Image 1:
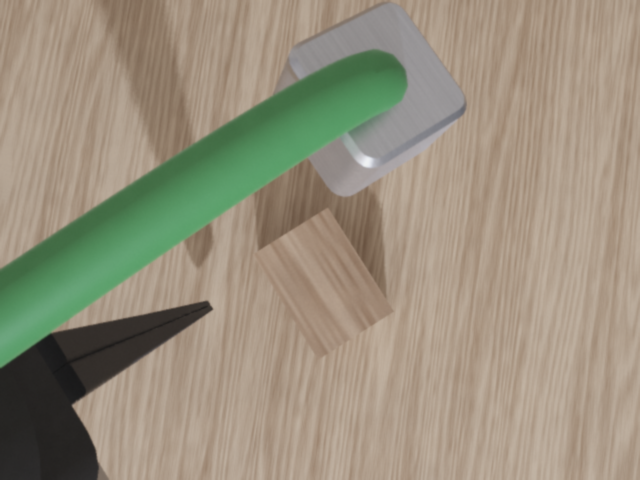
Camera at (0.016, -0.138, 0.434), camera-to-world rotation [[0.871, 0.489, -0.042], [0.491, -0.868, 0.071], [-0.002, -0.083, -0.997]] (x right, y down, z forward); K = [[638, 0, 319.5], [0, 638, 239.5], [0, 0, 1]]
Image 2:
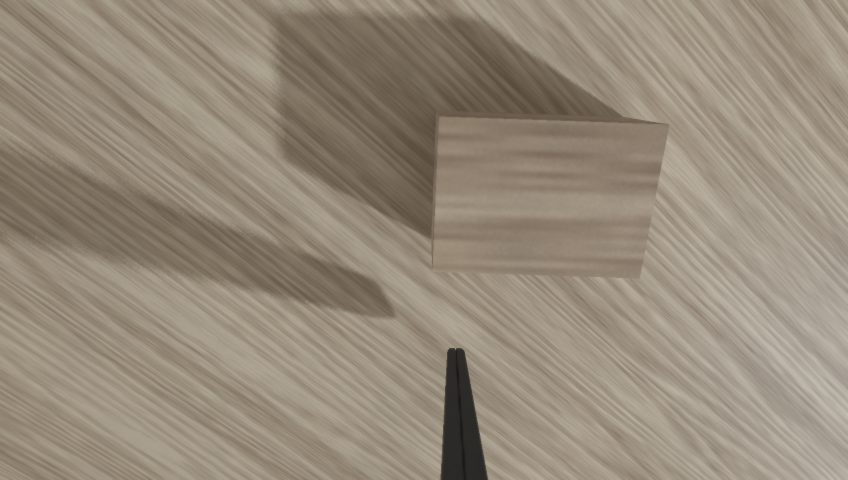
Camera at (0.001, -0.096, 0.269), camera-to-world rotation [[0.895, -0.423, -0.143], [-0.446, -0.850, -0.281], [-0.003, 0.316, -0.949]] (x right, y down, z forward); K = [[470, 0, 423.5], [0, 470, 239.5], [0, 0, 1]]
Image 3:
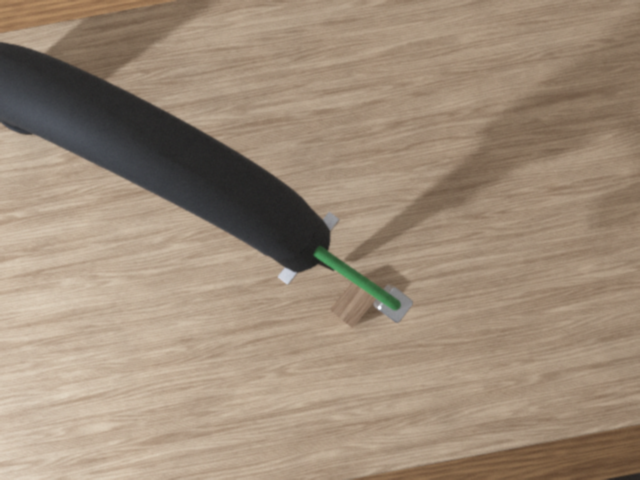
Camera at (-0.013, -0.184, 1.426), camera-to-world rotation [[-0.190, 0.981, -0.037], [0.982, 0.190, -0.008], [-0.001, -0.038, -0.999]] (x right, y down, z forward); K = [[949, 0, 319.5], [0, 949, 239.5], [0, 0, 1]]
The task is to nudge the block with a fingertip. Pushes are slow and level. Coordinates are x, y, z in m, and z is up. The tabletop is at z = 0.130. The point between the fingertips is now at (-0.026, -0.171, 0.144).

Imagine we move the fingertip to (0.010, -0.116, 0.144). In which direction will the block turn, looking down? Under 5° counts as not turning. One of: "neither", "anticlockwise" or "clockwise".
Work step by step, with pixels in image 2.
The push goes from (454, 357) to (492, 139).
In image 2, it goes mostly up.
The center of mass is at (533, 190).
The push's line passes left of the center of mass.
Pushing up, left of the center of mass, turns it clockwise.
Answer: clockwise

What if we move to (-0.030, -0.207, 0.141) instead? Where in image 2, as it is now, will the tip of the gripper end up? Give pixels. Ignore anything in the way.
(489, 440)
